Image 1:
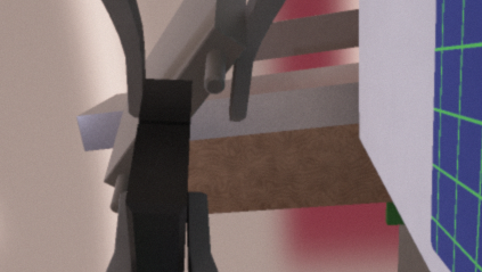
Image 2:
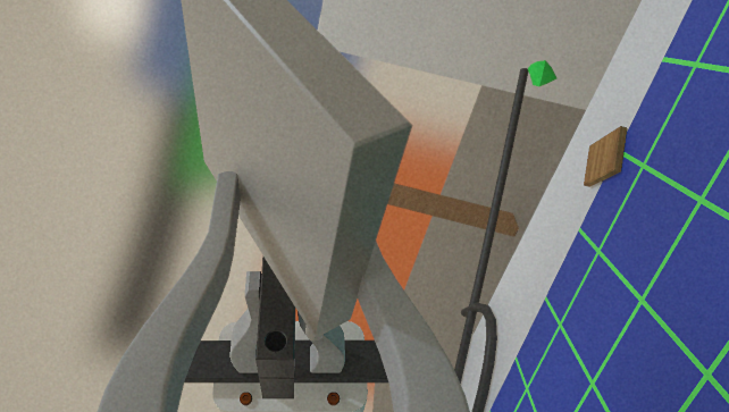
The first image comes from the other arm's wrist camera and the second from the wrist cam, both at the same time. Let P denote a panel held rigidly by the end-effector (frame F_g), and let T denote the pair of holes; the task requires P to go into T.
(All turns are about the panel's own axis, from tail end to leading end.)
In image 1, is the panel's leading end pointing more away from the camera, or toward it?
Toward
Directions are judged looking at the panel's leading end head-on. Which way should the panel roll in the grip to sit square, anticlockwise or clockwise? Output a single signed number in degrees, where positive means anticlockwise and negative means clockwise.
31
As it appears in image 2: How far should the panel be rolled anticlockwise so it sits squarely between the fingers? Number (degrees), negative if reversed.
-31
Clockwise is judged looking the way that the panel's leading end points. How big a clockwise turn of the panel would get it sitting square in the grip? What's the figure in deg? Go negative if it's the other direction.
31
